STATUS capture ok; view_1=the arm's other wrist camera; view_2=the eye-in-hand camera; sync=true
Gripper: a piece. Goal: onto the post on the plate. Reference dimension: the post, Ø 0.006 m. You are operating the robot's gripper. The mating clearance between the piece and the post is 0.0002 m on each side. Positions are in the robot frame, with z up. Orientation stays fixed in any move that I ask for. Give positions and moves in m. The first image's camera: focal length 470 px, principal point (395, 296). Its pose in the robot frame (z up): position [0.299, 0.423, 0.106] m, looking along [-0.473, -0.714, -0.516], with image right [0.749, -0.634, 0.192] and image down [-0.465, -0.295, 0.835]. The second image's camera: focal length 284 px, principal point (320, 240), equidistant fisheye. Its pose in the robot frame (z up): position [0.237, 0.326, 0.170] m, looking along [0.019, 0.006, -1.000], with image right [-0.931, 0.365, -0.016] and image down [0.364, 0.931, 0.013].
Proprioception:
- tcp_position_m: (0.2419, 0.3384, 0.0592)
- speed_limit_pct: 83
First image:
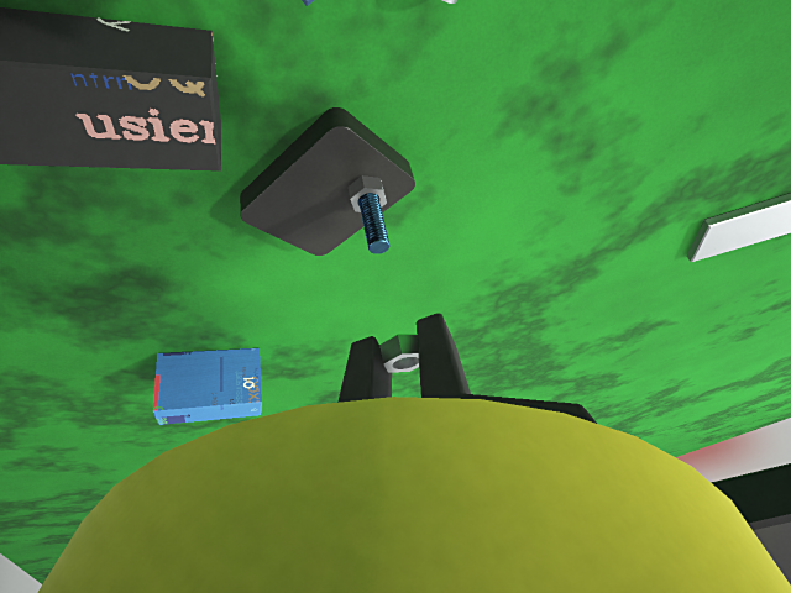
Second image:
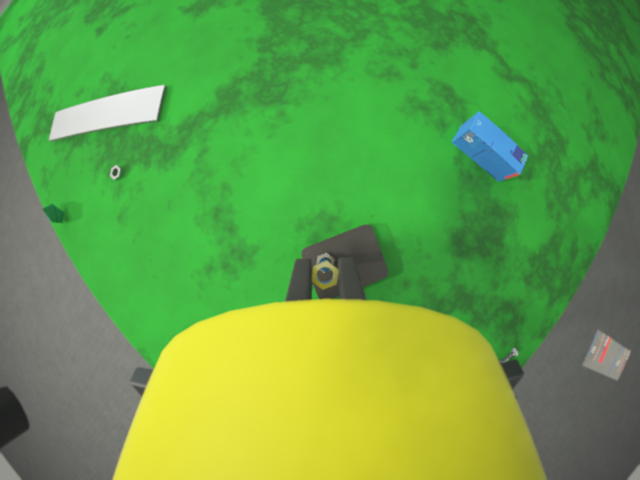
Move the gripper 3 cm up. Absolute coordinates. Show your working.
Now at (0.2419, 0.3384, 0.0592)
Move by (0.0000, 0.0000, 0.0300)
x: 0.2419 + 0.0000 = 0.2419
y: 0.3384 + 0.0000 = 0.3384
z: 0.0592 + 0.0300 = 0.0892
Answer: (0.2419, 0.3384, 0.0892)
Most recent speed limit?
83%
